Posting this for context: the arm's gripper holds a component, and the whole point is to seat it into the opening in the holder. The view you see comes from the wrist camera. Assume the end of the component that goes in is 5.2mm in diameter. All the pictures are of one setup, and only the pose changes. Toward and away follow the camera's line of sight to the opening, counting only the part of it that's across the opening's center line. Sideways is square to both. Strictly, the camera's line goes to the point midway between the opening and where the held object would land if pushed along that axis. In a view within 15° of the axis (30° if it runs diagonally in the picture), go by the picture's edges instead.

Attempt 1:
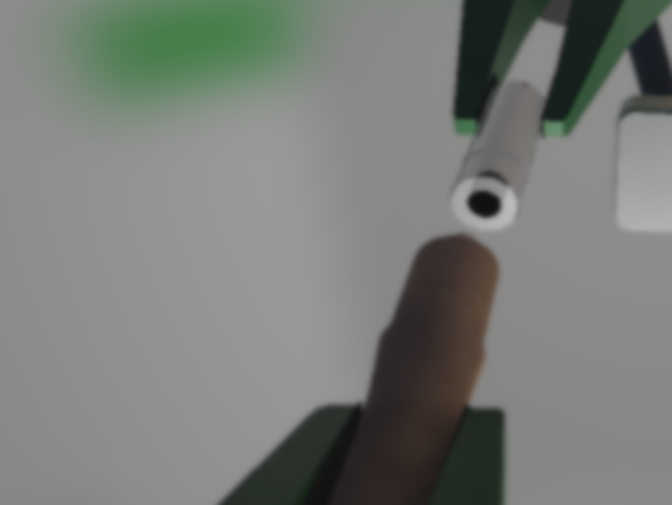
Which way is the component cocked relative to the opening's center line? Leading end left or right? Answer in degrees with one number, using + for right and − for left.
-2

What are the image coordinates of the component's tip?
(463, 245)

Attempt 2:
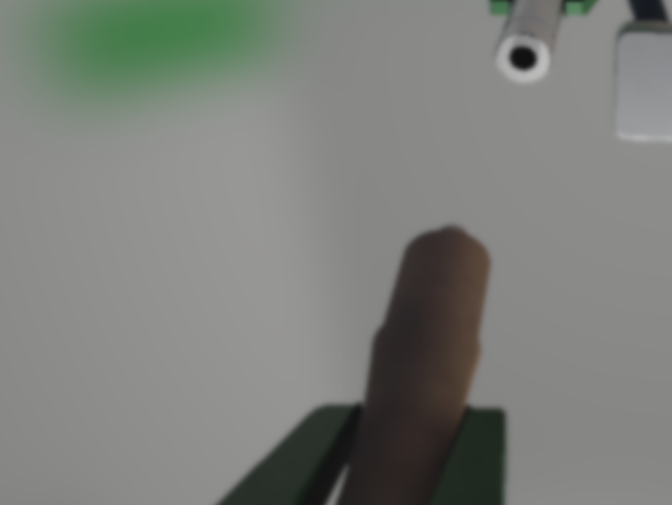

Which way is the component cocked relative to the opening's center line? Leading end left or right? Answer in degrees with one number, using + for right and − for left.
-3

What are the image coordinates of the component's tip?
(452, 236)

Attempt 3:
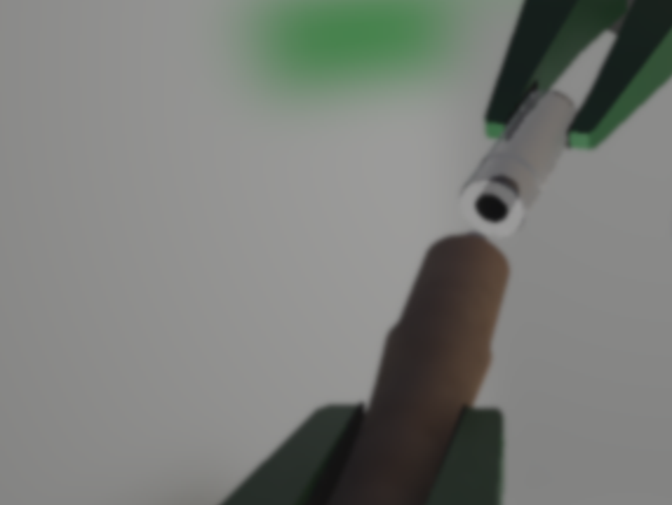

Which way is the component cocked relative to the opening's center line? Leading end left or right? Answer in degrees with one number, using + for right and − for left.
-9

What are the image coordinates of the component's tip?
(474, 243)

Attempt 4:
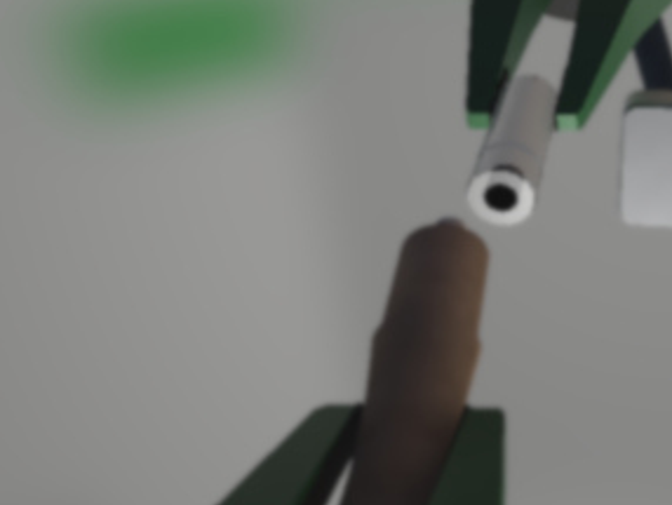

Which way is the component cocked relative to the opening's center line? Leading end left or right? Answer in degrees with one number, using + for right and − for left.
-6

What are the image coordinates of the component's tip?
(450, 228)
